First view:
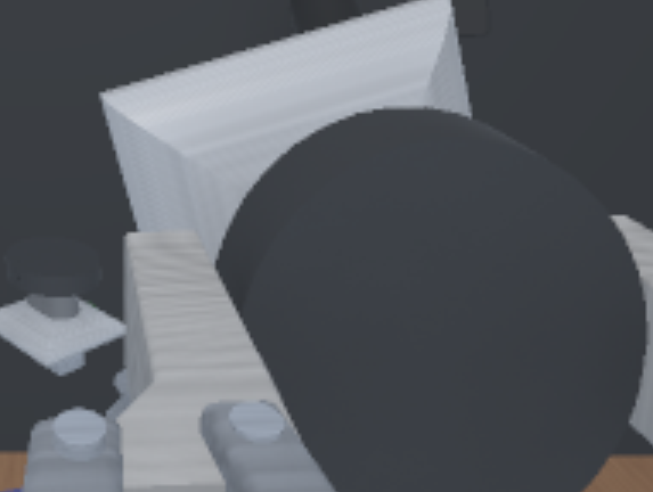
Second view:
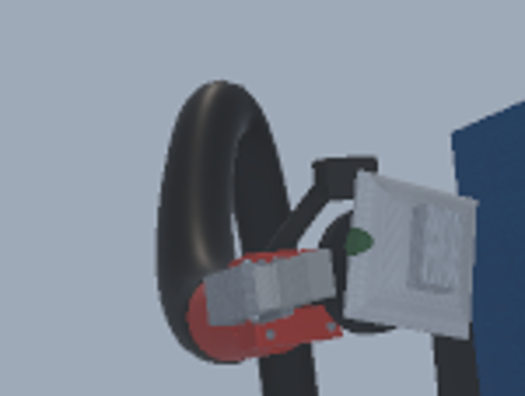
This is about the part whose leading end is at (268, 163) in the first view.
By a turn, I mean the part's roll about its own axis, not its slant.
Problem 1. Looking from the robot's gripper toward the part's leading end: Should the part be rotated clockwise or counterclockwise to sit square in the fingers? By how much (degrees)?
Clockwise, 15 degrees
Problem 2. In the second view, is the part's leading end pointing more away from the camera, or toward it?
Toward
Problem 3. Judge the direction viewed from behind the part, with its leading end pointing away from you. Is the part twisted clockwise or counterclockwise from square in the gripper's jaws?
Counterclockwise
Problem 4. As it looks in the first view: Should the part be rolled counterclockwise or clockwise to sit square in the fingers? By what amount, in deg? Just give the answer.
Clockwise, 15 degrees
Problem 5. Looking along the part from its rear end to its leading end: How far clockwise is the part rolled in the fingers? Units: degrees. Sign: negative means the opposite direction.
-15
